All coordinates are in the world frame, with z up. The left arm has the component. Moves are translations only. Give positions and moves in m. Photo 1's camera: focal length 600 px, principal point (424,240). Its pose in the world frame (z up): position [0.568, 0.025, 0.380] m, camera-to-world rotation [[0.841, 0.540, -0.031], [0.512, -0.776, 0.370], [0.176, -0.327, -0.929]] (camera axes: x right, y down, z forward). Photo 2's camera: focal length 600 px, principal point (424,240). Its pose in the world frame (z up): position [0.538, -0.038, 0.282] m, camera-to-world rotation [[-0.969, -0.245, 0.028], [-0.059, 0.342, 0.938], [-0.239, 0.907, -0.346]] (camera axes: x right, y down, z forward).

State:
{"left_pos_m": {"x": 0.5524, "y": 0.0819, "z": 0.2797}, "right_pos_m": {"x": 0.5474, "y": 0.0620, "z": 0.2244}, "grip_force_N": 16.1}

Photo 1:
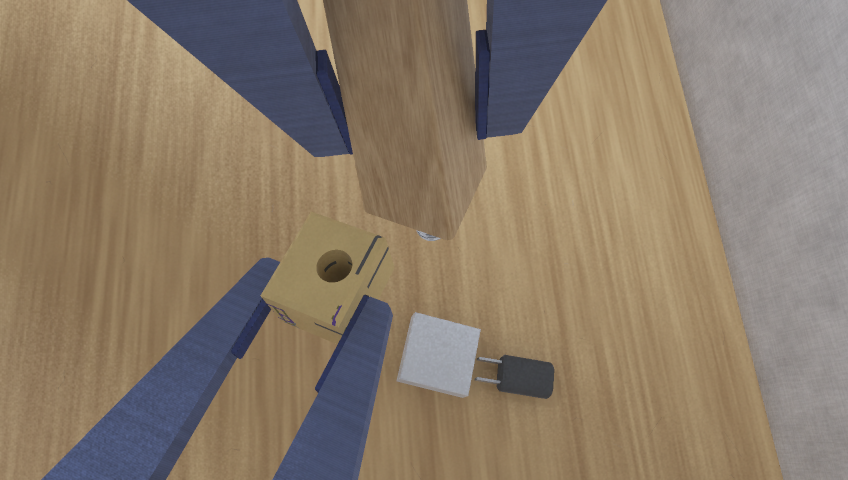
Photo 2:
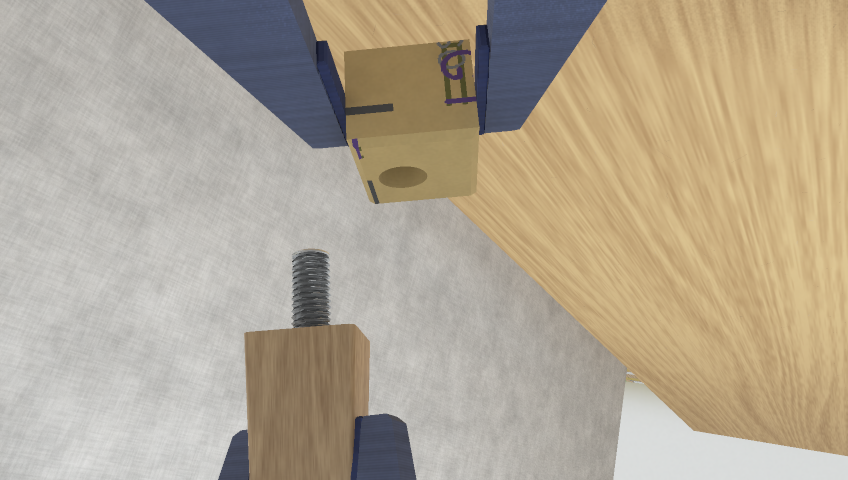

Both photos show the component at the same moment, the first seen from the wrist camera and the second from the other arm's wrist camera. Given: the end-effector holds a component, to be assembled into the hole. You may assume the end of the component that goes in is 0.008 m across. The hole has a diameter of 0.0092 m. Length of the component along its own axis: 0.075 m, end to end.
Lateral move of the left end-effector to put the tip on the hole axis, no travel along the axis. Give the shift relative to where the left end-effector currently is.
{"x": -0.0184, "y": -0.0174, "z": -0.0059}

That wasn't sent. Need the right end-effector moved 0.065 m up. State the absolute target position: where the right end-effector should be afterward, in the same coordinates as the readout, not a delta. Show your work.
Now at {"x": 0.5474, "y": 0.0620, "z": 0.2244}
Move by {"x": 0.0000, "y": 0.0000, "z": 0.0650}
x: 0.5474 + 0.0000 = 0.5474
y: 0.0620 + 0.0000 = 0.0620
z: 0.2244 + 0.0650 = 0.2894
Answer: {"x": 0.5474, "y": 0.0620, "z": 0.2894}

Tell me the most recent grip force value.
16.1 N
